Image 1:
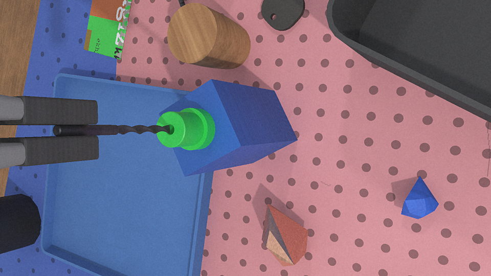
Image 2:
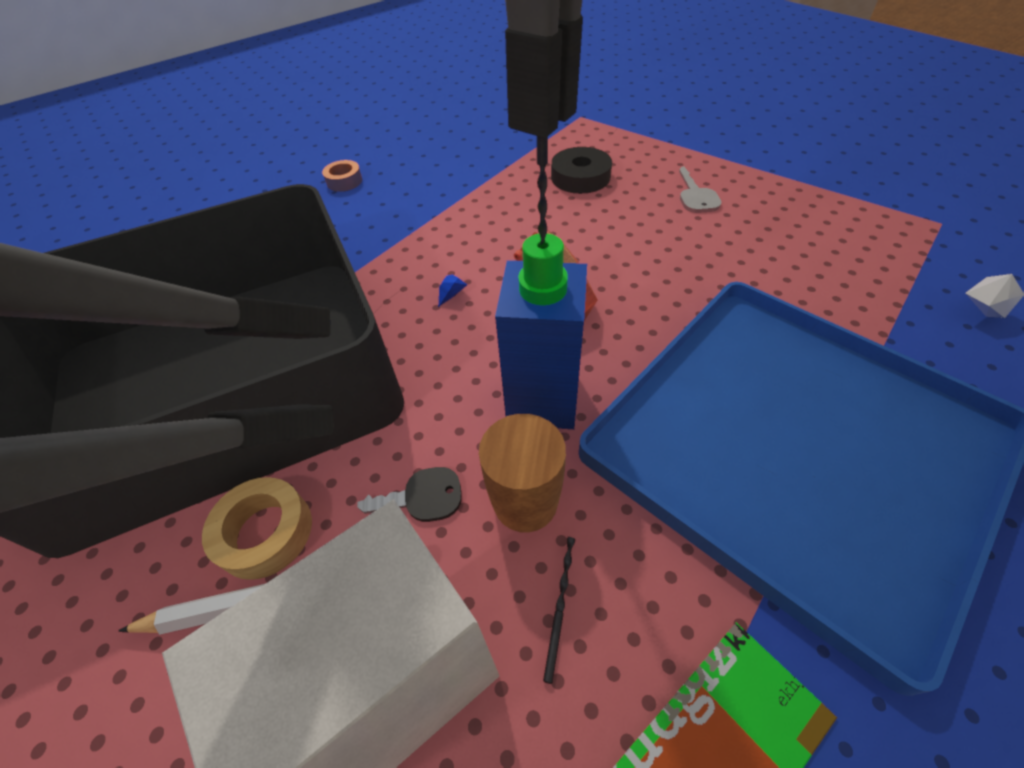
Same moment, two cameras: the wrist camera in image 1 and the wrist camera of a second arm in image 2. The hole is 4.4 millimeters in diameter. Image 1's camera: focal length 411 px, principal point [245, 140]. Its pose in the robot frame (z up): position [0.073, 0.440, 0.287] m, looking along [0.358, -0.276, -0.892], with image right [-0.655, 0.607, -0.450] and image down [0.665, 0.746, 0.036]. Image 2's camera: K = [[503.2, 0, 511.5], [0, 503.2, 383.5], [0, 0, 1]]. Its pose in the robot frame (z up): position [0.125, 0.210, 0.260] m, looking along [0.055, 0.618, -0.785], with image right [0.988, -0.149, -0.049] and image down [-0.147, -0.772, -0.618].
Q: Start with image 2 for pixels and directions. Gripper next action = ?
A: It's lined up and straight, so slide it straight in.
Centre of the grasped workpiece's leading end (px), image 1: [168, 129]
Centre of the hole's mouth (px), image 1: [169, 129]
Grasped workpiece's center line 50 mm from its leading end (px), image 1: [72, 130]
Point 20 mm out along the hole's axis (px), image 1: [138, 130]
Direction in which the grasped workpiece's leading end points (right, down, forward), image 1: [0.45, -0.03, 0.89]
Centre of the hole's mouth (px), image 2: [543, 244]
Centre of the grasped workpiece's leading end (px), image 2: [542, 242]
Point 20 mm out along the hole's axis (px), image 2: [543, 197]
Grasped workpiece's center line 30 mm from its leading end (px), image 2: [542, 166]
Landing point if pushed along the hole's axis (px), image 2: [542, 244]
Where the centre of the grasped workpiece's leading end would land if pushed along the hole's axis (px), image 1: [170, 129]
